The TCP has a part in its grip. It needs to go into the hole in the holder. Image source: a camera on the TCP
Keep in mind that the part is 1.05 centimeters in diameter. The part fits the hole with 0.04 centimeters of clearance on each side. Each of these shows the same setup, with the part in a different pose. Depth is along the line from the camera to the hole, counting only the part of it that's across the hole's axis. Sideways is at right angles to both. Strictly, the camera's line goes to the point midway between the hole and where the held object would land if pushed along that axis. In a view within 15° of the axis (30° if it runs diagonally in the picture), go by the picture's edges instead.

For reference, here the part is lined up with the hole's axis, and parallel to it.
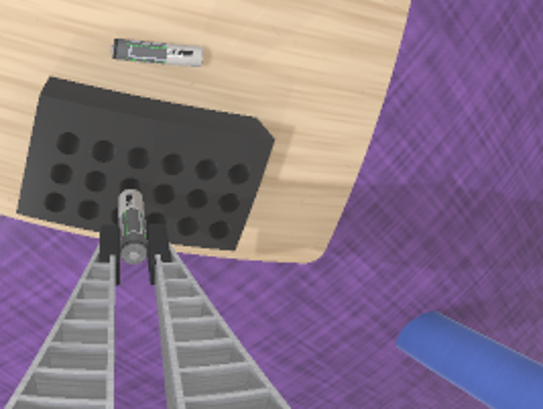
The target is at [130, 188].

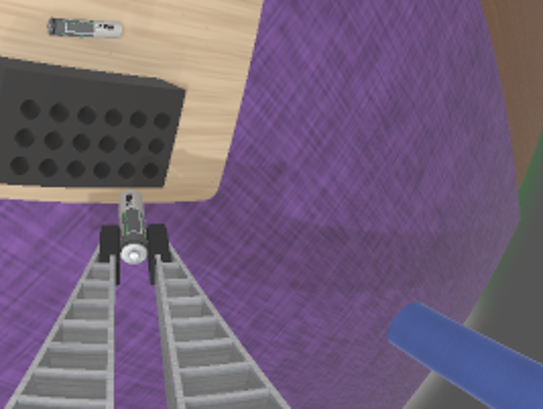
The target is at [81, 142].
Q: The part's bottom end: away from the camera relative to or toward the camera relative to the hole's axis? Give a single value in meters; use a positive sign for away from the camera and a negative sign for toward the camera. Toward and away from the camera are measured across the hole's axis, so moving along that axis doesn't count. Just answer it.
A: +0.0038

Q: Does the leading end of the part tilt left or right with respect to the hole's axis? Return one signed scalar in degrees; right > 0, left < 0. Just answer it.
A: +19

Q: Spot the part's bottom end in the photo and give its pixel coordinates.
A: [130, 198]

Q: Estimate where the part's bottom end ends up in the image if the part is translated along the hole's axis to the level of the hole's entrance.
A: [81, 150]

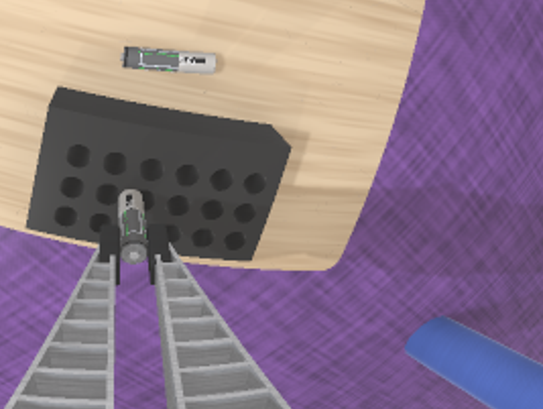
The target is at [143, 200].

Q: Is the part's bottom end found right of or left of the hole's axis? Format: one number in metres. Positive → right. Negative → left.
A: -0.0055

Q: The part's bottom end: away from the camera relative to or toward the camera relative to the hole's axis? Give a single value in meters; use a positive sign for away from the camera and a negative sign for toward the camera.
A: -0.0024

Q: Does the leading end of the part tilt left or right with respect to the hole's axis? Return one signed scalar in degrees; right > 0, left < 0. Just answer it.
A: 0

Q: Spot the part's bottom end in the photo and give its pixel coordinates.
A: [130, 198]

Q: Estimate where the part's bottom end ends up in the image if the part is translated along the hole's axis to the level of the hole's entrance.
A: [130, 197]

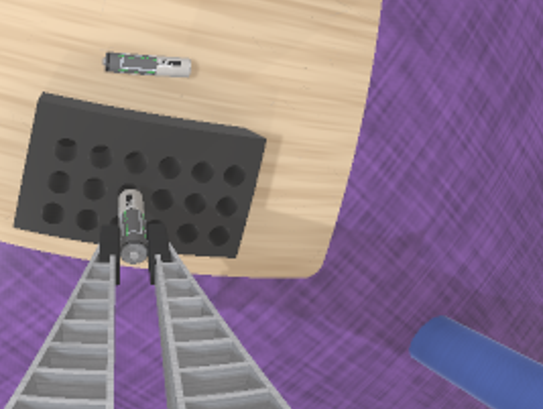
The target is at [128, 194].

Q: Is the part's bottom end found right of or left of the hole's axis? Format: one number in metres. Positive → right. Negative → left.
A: +0.0004

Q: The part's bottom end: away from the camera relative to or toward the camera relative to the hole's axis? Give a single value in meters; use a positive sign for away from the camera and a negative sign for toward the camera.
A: -0.0013

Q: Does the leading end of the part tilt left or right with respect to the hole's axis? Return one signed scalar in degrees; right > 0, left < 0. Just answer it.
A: +7

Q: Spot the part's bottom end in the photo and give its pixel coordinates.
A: [130, 198]

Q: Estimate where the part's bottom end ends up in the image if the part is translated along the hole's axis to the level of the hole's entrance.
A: [128, 192]

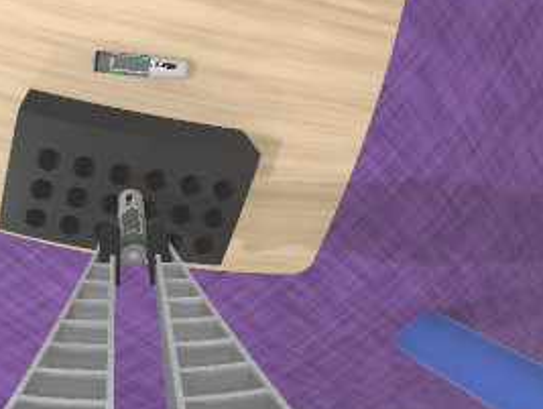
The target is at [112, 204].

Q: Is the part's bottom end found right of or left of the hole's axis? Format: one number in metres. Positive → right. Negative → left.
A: +0.0085

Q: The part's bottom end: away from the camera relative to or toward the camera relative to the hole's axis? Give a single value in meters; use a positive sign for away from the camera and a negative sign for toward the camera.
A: -0.0044

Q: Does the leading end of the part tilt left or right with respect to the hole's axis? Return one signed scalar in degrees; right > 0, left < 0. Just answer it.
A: +1

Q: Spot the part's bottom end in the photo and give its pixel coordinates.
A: [130, 198]

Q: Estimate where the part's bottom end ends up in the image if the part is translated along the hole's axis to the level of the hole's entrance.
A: [130, 195]

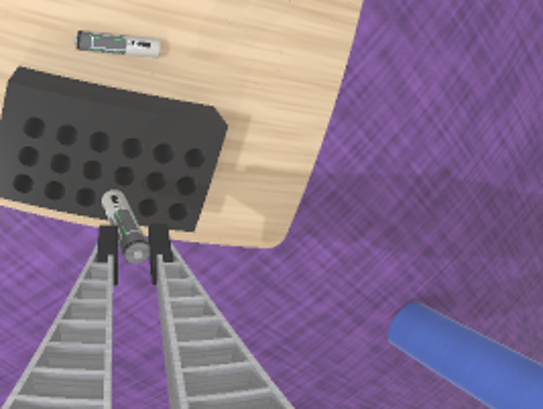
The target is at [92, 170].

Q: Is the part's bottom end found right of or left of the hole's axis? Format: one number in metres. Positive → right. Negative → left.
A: +0.0094

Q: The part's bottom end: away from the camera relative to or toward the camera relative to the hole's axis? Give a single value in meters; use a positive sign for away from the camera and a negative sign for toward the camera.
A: +0.0011

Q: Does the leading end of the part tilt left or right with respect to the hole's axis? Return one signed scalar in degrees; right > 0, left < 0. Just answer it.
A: -10

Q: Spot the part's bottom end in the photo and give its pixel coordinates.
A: [113, 199]

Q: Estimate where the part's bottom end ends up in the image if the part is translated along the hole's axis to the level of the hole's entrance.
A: [111, 172]

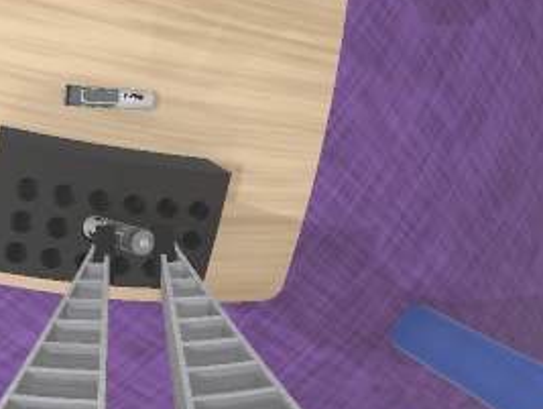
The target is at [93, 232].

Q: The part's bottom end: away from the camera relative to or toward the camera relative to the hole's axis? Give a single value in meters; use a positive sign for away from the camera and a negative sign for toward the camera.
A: -0.0046

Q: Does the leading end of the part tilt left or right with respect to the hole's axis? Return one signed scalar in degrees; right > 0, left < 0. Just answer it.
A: -19

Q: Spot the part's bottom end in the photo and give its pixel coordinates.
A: [93, 226]

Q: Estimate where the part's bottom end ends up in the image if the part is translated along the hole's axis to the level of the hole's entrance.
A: [92, 223]

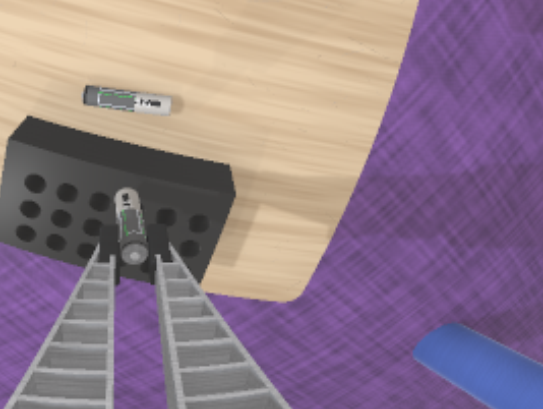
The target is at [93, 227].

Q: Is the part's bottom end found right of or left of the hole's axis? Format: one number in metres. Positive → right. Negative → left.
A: +0.0115

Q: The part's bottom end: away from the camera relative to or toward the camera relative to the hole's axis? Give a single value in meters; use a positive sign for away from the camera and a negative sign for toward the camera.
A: -0.0298

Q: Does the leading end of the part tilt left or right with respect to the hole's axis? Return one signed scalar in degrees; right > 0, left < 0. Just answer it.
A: -10

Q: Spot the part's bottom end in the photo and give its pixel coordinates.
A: [126, 197]

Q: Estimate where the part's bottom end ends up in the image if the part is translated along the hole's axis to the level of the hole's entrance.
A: [129, 185]
